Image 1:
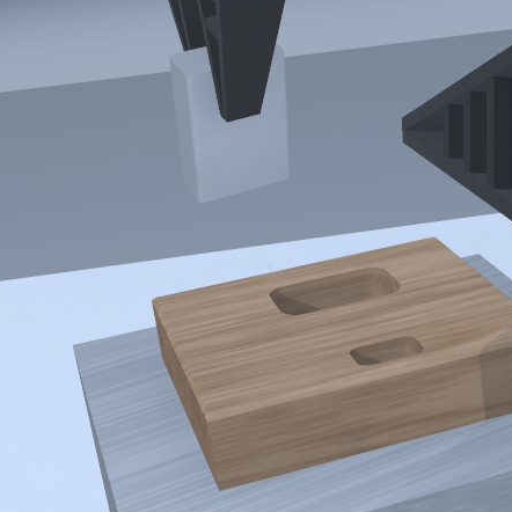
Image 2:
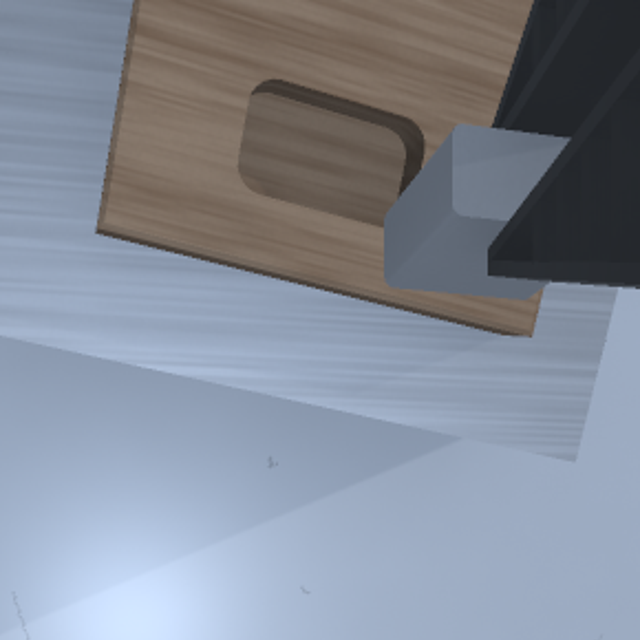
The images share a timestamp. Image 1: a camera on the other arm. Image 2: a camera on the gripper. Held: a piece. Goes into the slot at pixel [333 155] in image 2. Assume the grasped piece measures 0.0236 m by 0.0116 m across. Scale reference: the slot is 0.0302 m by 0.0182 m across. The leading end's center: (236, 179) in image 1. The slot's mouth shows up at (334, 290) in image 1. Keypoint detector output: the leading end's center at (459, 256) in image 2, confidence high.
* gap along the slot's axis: 28.1 mm
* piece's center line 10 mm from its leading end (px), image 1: (234, 142)
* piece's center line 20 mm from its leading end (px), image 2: (505, 212)
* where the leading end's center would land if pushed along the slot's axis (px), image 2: (414, 262)
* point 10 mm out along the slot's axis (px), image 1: (330, 252)

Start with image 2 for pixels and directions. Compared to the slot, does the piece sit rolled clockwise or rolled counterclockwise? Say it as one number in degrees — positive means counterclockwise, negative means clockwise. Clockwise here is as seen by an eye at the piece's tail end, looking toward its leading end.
8.8

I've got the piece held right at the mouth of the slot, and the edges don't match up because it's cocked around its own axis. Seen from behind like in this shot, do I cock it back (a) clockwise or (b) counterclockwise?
a

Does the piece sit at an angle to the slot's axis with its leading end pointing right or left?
left

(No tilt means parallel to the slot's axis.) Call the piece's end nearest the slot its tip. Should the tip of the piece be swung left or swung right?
It should be swung right.

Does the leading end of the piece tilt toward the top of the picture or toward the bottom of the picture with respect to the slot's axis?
down
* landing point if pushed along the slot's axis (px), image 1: (252, 286)

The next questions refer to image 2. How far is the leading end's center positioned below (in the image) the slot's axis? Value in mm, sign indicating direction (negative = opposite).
16.8

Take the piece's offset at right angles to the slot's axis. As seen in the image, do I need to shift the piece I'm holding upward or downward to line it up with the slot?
upward
